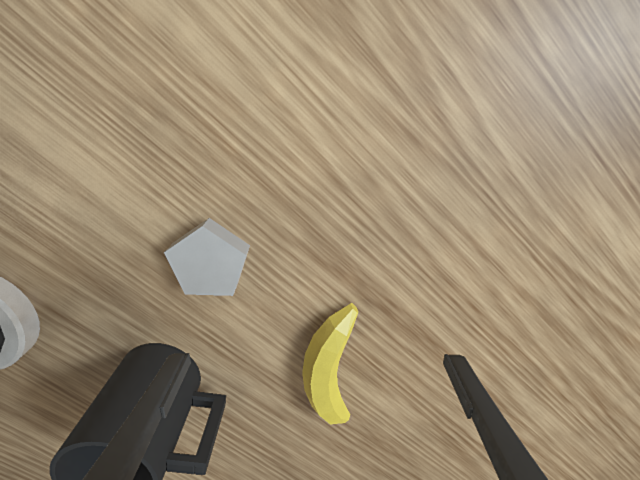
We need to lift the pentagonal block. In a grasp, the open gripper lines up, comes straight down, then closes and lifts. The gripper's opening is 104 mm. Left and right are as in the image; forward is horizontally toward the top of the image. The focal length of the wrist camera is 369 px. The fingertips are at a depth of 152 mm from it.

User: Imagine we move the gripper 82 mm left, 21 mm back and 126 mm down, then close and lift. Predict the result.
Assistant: It's held firmly, and lifts cleanly.
